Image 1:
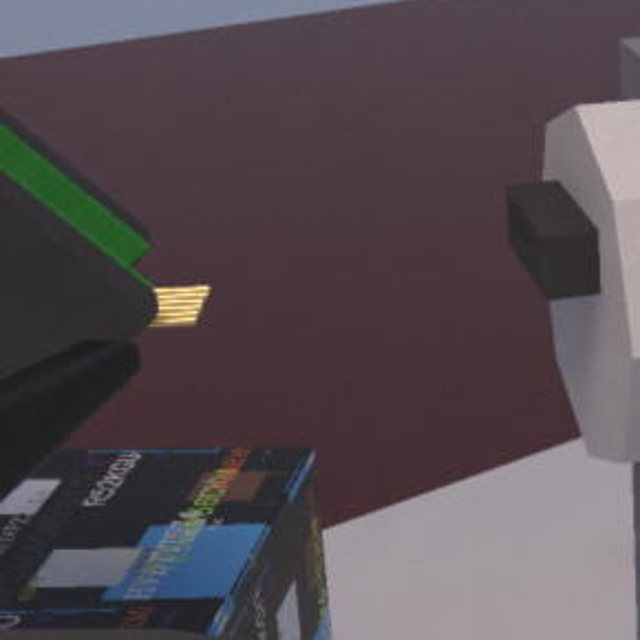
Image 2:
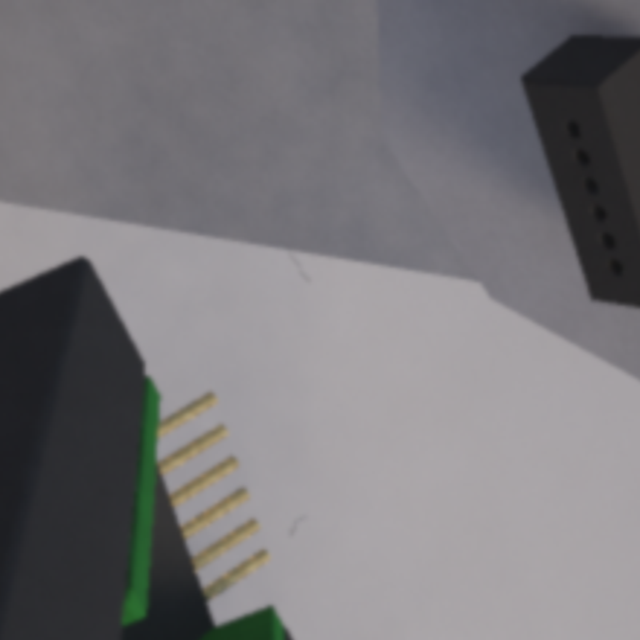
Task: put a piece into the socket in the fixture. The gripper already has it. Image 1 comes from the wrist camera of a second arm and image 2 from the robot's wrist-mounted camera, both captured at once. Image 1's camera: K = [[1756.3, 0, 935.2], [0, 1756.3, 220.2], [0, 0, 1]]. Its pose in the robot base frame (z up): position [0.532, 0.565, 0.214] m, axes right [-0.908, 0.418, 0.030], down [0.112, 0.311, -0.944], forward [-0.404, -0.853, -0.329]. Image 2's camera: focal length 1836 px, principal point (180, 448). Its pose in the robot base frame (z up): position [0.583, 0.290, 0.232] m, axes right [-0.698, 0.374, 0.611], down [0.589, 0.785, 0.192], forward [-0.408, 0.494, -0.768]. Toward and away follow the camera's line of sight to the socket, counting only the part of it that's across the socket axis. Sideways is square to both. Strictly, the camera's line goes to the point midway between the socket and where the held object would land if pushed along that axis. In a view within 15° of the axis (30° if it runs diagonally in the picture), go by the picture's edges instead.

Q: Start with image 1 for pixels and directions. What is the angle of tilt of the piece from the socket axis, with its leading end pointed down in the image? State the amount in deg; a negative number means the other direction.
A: 4
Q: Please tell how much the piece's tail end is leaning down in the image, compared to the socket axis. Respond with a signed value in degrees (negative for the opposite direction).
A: -4
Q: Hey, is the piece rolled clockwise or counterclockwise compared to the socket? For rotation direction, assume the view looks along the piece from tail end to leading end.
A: Counterclockwise
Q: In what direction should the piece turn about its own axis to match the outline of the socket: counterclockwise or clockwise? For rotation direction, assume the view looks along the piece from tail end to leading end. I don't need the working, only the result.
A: Clockwise
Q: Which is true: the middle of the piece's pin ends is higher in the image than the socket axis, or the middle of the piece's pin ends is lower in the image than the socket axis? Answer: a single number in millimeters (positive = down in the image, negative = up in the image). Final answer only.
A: 3
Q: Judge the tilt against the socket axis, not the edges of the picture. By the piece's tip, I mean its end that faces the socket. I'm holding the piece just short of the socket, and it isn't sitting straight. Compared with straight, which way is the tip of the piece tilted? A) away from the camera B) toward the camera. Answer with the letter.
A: B
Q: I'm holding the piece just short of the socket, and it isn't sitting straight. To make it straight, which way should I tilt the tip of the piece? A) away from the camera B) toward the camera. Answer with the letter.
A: A
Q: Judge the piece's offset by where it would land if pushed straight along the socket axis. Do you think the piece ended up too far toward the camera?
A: No
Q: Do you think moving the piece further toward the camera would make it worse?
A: No
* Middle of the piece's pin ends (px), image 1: (202, 304)
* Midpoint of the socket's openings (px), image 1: (524, 241)
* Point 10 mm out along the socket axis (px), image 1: (442, 250)
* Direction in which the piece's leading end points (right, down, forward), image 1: [0.96, -0.05, 0.26]
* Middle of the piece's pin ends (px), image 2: (239, 477)
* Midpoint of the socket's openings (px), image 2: (594, 199)
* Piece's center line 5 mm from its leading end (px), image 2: (187, 510)
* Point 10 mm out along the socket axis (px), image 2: (514, 270)
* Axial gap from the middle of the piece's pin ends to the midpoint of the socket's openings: 38 mm
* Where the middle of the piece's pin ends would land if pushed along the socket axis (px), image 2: (562, 196)
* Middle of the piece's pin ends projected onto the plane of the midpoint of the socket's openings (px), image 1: (525, 265)
